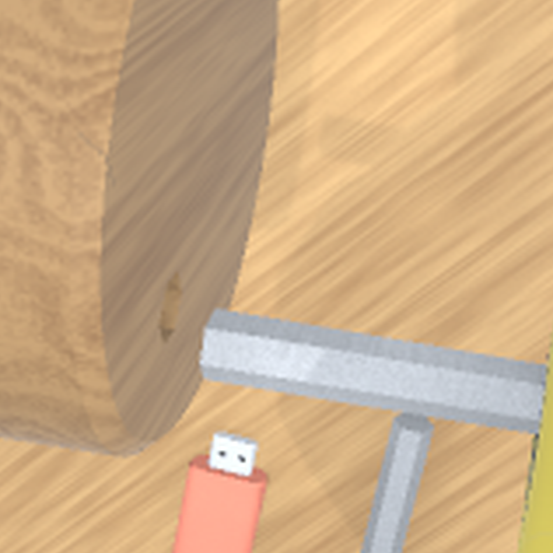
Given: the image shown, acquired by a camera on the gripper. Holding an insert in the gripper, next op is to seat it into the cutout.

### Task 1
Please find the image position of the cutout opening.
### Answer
(170, 307)

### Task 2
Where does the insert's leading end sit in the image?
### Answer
(209, 344)

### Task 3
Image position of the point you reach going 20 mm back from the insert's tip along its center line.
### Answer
(396, 375)

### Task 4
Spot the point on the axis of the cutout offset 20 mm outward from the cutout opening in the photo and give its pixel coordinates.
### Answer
(351, 338)

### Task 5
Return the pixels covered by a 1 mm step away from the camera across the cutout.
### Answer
2.2

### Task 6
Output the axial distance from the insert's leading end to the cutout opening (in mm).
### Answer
6 mm

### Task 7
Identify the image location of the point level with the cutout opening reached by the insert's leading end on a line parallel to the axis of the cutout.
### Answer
(153, 334)

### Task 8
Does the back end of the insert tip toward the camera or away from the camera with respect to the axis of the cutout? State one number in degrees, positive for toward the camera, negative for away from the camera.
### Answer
0

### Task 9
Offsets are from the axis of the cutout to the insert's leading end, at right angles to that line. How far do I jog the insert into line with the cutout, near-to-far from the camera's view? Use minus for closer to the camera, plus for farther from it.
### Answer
+6 mm
